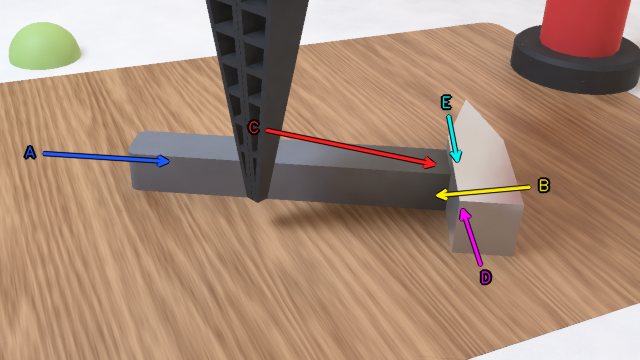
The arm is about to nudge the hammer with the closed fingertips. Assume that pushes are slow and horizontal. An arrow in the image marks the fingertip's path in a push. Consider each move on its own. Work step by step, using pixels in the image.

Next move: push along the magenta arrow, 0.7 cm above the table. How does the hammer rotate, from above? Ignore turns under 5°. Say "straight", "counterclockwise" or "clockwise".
Center of mass: (458, 178)
Path: (480, 264) to (462, 210)
The line of the push goes through the center of mass.
That leaves almost no lever to turn it.
Answer: straight

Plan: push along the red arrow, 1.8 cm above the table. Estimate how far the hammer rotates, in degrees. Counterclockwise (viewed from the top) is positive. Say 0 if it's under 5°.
Center of mass: (458, 178)
Path: (267, 130) to (433, 164)
Looking along the push, its line passes 0.1 cm left of the center of mass.
The fingertip meets that side 74° from head-on, so it slides along it, and the force ends up right of the center of mass.
That turns it counterclockwise.
Answer: 20
